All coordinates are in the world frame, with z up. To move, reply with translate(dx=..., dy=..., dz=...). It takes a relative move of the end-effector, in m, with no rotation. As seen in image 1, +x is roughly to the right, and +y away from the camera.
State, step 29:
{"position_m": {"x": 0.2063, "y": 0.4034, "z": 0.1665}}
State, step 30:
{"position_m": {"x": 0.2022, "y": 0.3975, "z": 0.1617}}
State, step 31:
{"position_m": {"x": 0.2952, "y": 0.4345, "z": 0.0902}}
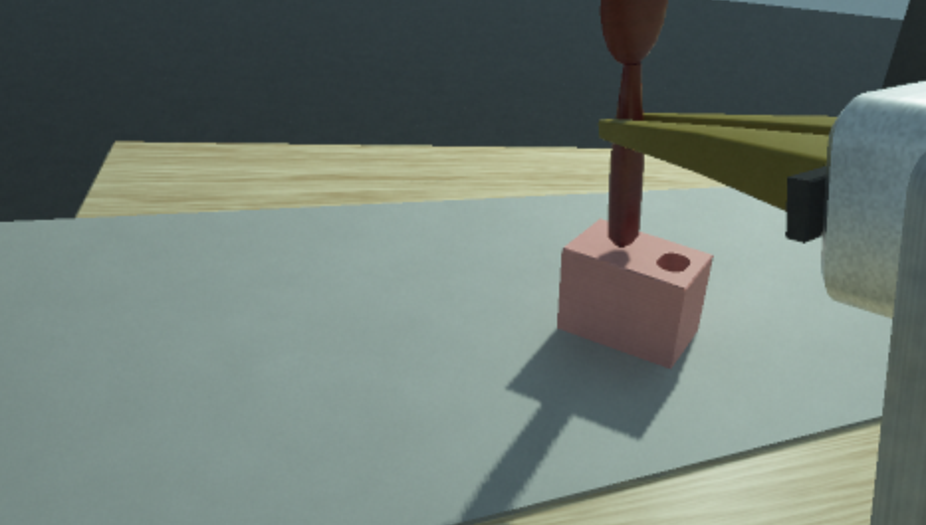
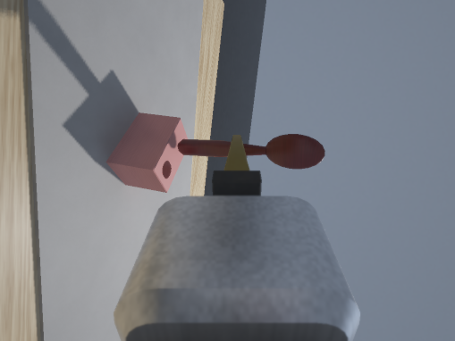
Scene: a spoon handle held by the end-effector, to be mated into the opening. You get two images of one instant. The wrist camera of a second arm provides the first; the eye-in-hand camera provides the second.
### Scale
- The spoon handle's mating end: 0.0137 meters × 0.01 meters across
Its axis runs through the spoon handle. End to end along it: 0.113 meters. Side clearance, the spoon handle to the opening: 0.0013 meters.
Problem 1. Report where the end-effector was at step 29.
{"x": 0.2063, "y": 0.4034, "z": 0.1665}

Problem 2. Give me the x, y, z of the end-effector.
{"x": 0.2952, "y": 0.4345, "z": 0.0902}

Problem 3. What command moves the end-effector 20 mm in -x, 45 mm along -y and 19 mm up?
translate(dx=-0.0200, dy=-0.0450, dz=0.0190)
